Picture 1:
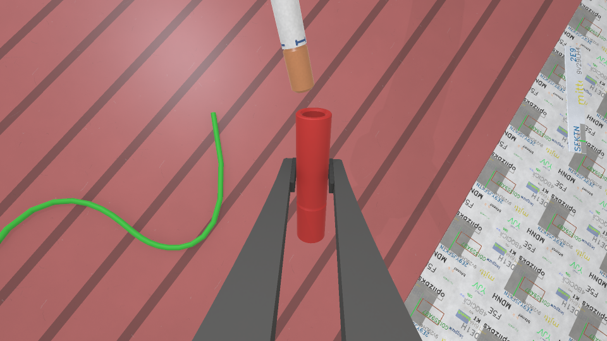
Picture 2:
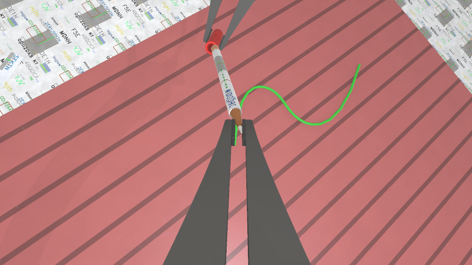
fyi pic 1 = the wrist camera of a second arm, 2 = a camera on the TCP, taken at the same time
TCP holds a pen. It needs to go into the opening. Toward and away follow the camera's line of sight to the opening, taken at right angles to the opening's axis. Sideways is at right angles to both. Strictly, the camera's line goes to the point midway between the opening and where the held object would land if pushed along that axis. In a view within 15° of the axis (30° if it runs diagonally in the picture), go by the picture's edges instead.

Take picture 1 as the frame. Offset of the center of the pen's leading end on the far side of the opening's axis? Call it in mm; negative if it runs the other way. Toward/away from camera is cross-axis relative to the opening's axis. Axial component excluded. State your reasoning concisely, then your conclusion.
Picture 1: leading end at (303, 89), opening at (313, 112)
Picture 2: leading end at (214, 48), opening at (211, 48)
Let g be the gap along the axis, d the offset away from picture 1's camera, and s the offset to the right in picture 1
s ≈ -4.0 mm
In picture 1 it looks 8.1 mm out along the axis: 0.95 g + 0.31 d + 0.01 s = 8.1
In picture 2 it looks -1.8 mm out along the axis: 0.31 g + 0.95 d + 0.08 s = -1.8
Solving: g = 10.2 mm, d = -4.9 mm
So: -4.9
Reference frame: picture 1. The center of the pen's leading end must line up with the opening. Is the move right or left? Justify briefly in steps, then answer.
Leading end at (303, 89), opening at (313, 112)
Gap along the axis ≈ 10.2 mm
Pushed straight in, it lands at (303, 116)
Its miss has a component of 10.3 px left
Scale that way ≈ 2.58 px/mm
Offset = 10.3 / 2.58 = 4.0 mm
So: right
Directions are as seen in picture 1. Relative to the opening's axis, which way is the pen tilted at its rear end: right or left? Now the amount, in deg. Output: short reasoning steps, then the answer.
Leading end at (303, 89)
20 mm back along its center line: (290, 28)
If it were straight, that would be at (303, 26)
The difference has a component of 13.0 px left
At about 3.12 px/mm, that's 13.0 / 3.12 = 4.2 mm
Its rear end leans asin(4.2 / 20) = 12° that way, so its leading end points right
So: left, 12 deg
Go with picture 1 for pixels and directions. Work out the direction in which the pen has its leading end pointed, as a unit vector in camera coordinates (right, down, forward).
[0.22, 0.80, 0.56]
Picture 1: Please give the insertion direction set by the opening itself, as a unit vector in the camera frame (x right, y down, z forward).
[0.00, 0.85, 0.52]
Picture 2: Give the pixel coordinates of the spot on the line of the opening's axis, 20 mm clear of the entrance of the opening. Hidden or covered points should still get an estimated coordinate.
(208, 53)
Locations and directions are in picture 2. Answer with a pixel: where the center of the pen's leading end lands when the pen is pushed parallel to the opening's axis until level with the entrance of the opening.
(216, 45)
